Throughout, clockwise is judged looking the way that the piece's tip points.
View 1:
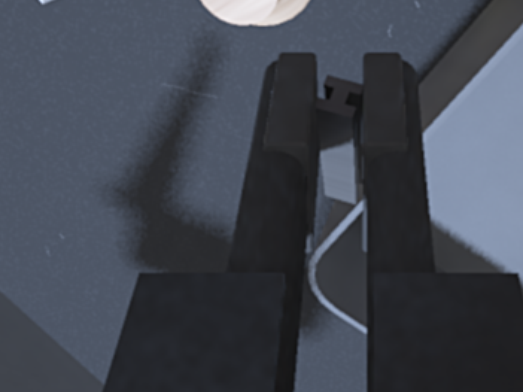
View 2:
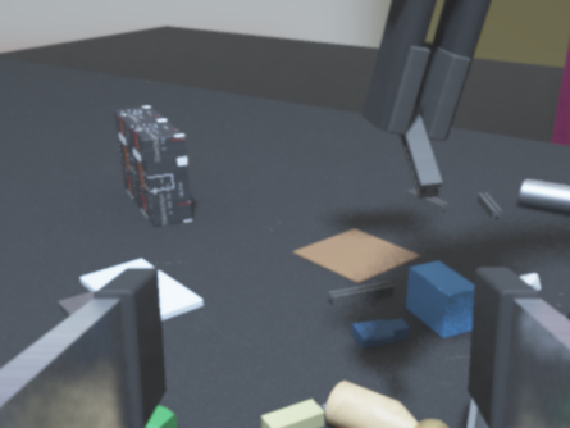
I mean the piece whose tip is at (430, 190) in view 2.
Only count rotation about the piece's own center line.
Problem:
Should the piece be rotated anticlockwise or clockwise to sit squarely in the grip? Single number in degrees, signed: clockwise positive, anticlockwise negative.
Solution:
-17
